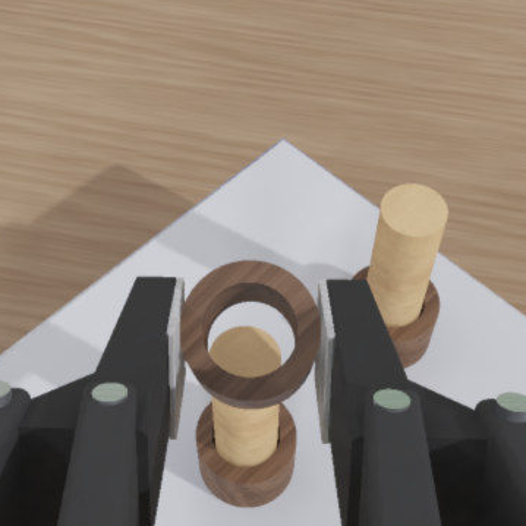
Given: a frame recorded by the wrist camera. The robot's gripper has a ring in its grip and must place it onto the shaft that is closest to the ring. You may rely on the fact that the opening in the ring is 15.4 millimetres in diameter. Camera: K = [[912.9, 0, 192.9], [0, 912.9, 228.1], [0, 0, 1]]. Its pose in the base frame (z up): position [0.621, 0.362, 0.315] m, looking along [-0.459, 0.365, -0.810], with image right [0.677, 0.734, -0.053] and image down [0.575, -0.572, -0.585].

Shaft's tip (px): (244, 357)
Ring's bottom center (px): (251, 344)
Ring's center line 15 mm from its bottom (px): (249, 330)
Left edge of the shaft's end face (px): (208, 357)
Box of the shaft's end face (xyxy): [208, 325, 281, 390]
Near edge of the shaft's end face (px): (245, 390)
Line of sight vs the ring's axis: 8.9°
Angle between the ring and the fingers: 37.6°
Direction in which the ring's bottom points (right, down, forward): [0.08, 0.28, 0.96]
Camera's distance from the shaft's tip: 17.8 cm
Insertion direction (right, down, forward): [0.05, 0.58, 0.81]
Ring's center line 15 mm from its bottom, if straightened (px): (250, 300)
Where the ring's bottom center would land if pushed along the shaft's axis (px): (251, 380)
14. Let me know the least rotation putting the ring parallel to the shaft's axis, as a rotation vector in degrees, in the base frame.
[-14, -13, 0]
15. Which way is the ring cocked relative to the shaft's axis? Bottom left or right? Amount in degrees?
Right, 1.0°
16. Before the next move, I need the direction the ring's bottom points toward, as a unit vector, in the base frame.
[-0.23, 0.25, -0.94]
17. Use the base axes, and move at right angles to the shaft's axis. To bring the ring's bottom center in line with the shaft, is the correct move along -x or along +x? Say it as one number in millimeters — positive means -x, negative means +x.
+4.3
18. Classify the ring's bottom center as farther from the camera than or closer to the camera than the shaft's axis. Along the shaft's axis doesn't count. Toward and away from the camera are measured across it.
Closer
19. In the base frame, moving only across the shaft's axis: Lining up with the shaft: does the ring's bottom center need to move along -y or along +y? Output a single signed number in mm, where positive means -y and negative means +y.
-2.5
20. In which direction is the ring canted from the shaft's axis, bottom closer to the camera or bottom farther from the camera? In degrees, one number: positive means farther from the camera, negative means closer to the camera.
+19.7
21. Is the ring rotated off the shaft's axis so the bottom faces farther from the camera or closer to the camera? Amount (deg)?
Farther, 19.7°
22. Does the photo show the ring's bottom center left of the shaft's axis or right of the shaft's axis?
Right
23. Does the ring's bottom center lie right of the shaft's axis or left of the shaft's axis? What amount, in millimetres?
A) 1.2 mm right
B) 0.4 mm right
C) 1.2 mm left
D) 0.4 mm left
A
